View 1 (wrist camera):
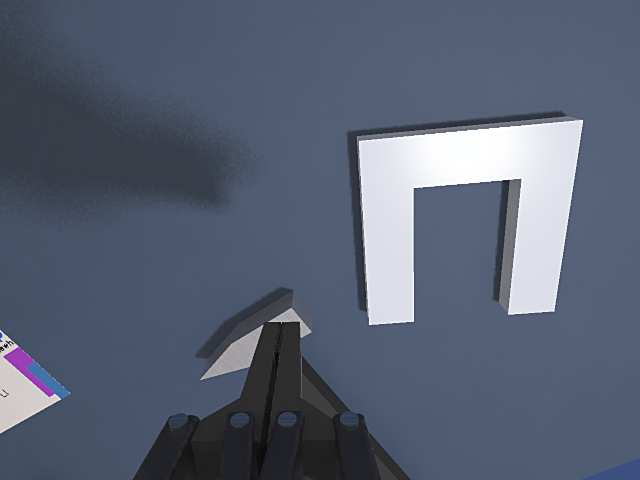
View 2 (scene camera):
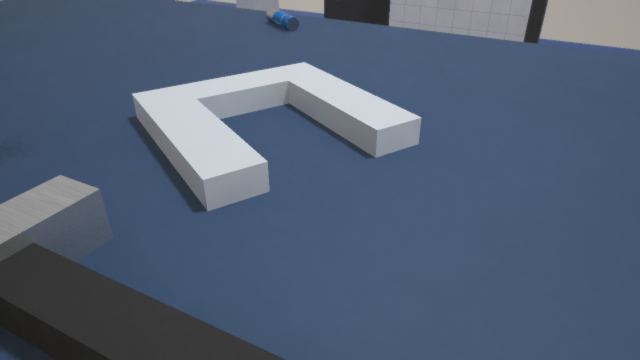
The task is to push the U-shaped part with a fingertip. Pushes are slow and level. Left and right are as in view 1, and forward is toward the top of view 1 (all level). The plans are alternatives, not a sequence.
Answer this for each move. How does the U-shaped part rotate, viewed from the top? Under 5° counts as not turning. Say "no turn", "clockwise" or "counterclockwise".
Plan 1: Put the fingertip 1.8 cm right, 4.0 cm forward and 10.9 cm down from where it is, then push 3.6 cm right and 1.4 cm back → no turn
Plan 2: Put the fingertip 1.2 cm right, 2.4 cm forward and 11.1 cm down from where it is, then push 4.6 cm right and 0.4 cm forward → clockwise
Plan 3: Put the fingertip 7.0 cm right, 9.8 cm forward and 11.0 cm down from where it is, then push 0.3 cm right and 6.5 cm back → counterclockwise
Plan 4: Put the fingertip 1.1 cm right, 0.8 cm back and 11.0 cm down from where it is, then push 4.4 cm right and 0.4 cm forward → no turn
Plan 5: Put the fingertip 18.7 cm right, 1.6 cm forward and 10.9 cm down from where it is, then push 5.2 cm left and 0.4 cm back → no turn
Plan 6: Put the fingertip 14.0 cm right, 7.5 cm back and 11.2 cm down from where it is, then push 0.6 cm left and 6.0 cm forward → counterclockwise
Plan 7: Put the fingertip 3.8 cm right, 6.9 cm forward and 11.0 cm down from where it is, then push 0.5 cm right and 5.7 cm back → counterclockwise
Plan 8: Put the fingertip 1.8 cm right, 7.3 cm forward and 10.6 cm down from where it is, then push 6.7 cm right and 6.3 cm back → counterclockwise
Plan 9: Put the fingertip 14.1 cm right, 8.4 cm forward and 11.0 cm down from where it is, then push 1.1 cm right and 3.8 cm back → clockwise
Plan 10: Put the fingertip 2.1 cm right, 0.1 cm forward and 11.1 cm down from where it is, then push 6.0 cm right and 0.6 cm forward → no turn
